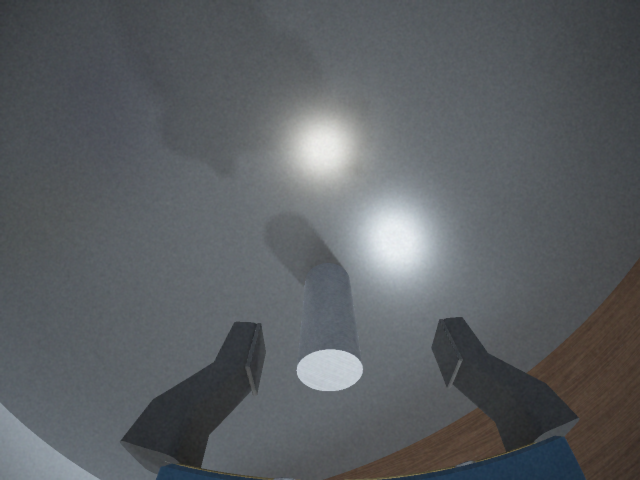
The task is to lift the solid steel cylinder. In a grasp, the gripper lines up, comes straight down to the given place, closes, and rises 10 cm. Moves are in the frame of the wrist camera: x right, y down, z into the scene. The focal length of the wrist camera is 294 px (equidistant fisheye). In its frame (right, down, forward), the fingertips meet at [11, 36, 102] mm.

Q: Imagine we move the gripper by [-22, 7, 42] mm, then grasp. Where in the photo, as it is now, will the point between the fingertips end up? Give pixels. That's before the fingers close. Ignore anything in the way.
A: [299, 325]

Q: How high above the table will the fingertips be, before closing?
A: 65 mm

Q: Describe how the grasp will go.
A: A finger catches its edge, and pushes it aside.
